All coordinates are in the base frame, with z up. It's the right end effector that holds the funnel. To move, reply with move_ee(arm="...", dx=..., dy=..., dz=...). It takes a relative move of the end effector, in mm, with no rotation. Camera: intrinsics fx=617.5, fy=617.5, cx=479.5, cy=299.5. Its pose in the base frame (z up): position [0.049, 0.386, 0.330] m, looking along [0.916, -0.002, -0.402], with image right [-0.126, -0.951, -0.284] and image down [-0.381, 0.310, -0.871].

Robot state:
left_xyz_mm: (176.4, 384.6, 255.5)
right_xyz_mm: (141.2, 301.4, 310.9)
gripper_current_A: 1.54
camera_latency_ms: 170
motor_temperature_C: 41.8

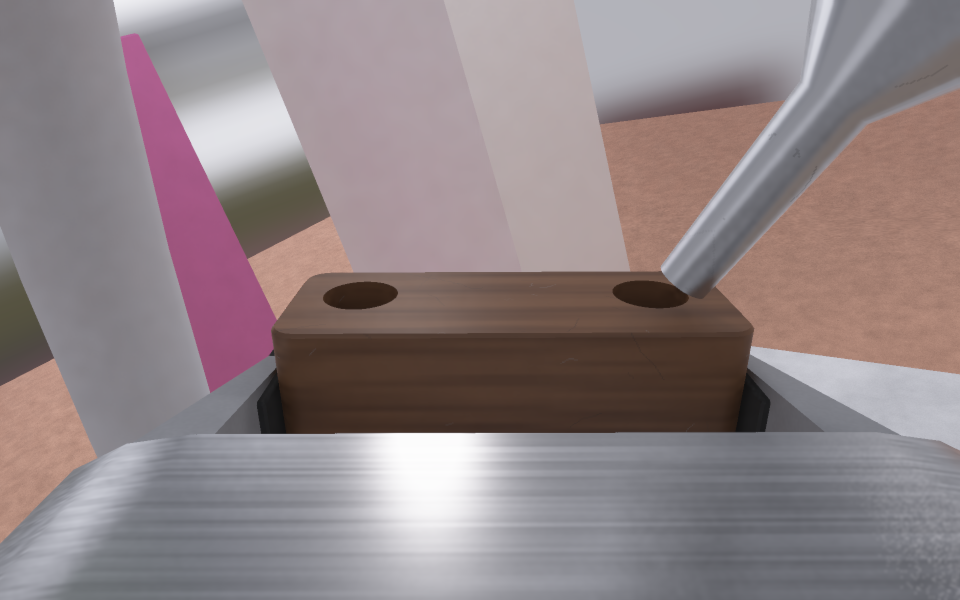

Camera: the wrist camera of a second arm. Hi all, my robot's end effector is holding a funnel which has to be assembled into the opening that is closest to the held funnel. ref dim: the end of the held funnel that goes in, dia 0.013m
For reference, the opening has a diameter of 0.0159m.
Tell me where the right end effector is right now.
(141.2, 301.4, 310.9)
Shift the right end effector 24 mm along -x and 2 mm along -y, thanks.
move_ee(arm="right", dx=-24.0, dy=-2.0, dz=0.0)
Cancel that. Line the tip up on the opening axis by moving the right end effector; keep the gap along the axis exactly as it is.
move_ee(arm="right", dx=8.2, dy=2.8, dz=0.8)
